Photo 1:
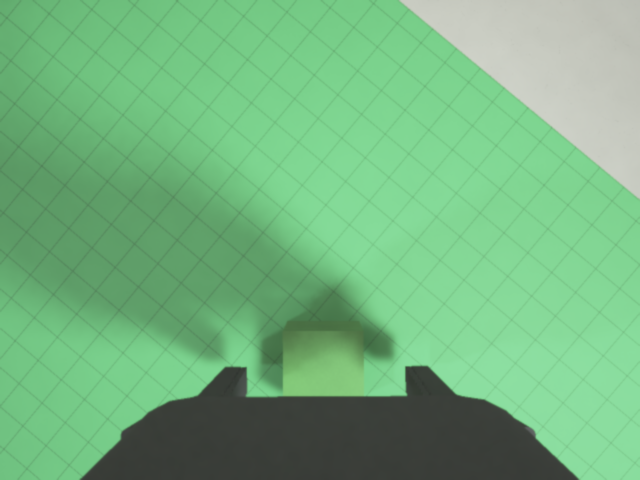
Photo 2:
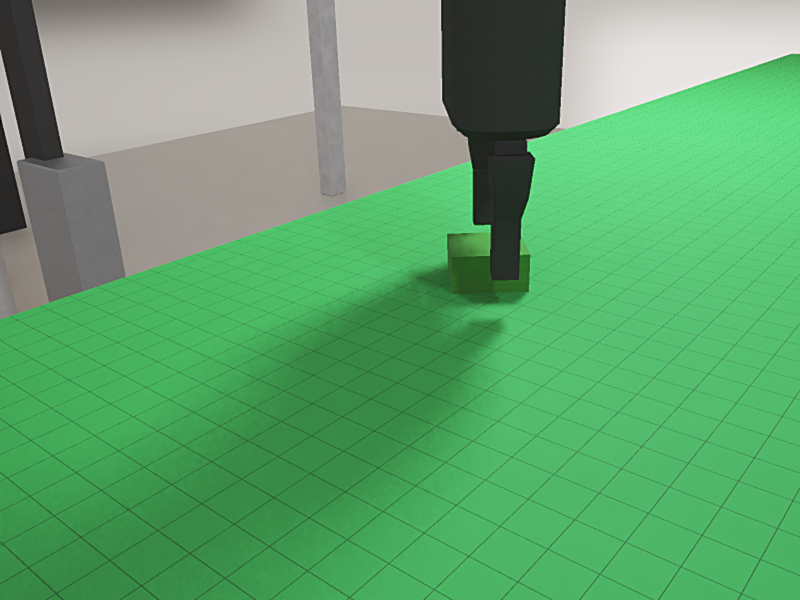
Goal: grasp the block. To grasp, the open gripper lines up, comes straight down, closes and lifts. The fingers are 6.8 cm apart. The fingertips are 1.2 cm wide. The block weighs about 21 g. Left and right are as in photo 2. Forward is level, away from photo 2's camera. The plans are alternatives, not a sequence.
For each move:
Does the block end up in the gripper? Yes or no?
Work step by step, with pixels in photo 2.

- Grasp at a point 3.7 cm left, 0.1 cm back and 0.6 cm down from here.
Open fingertips: [414, 239] and [419, 287]
Their height above the table: 1.1 cm
Way in: clear.
Between the pads: nothing. They close 1.0 cm to the side of it.
Answer: No

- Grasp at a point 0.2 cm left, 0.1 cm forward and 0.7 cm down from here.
Open fingertips: [481, 238] and [498, 286]
Their height above the table: 0.9 cm
Way in: clear.
The fingers overlap it by 0.9 cm from their tips.
Width at the pads: 3.4 cm
Once gripped, the pads press on it head-on.
Weight: about 21 g
Center of mass: [486, 261], 0.2 cm horizontally from the middle of where it's gripped
The pads can hold that.
Answer: Yes

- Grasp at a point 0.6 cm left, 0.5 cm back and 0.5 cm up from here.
Open fingertips: [474, 219] and [490, 265]
Their height above the table: 2.1 cm
Way in: clear.
Between the pads: nothing. They close 0.3 cm short of it.
Answer: No

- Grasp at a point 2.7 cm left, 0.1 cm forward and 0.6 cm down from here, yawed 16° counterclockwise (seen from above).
Open fingertips: [415, 238] and [461, 283]
Their height above the table: 1.0 cm
Way in: clear.
The fingers overlap it by 0.8 cm from their tips.
They meet a corner or a slope.
That's too steep for friction to hold.
Answer: No

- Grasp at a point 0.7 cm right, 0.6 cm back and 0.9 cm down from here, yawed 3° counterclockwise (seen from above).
Open fingertips: [497, 244] and [524, 294]
Their height above the table: 0.8 cm
Way in: clear.
The fingers overlap it by 1.1 cm from their tips.
Width at the pads: 3.4 cm
Once gripped, the pads press on it about 5° from head-on.
Weight: about 21 g
Center of mass: [486, 261], 1.0 cm horizontally from the middle of where it's gripped
The pads can hold that.
Answer: Yes
